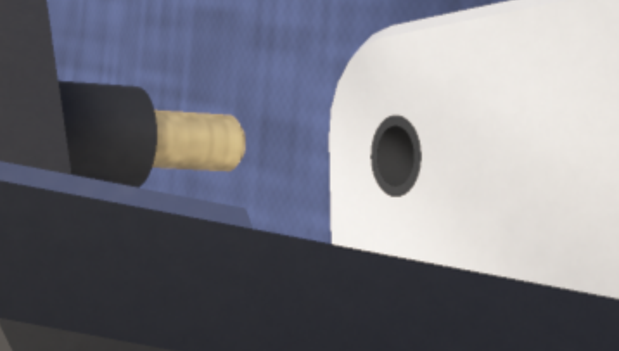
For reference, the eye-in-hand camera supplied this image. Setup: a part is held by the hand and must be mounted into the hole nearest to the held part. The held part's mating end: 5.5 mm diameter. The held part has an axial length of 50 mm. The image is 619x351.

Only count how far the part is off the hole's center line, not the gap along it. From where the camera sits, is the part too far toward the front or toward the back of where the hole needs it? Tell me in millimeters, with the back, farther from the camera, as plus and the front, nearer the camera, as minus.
+1 mm
